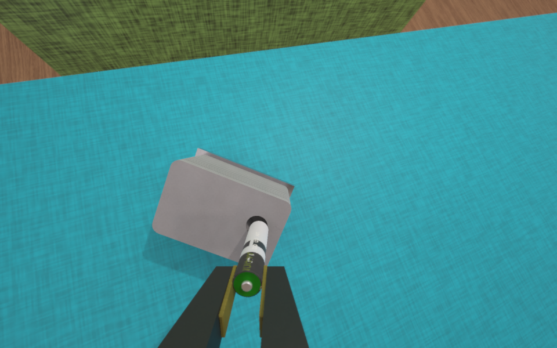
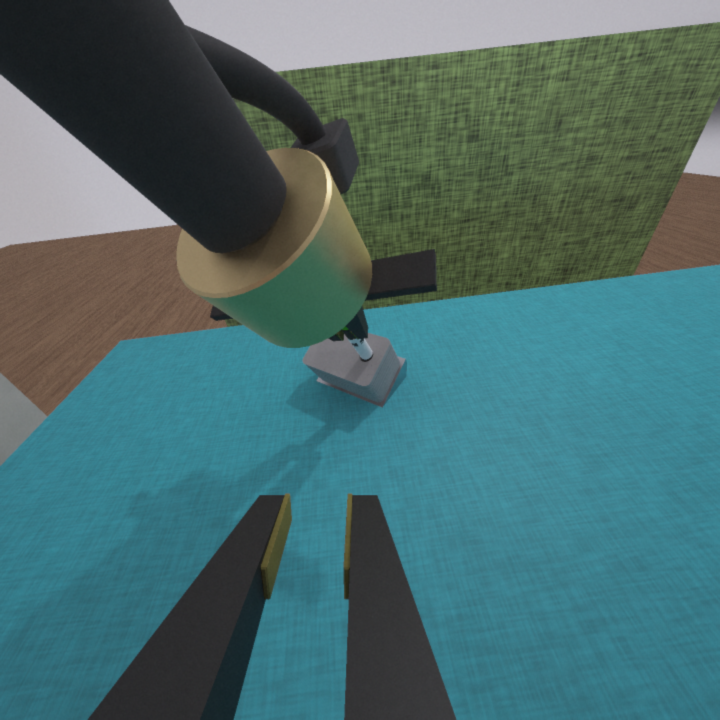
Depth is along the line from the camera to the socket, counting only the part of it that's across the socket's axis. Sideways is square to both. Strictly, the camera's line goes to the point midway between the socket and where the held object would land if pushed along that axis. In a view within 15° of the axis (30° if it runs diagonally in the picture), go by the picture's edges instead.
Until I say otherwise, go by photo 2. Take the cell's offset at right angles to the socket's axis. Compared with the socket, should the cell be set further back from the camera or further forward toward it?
Further back
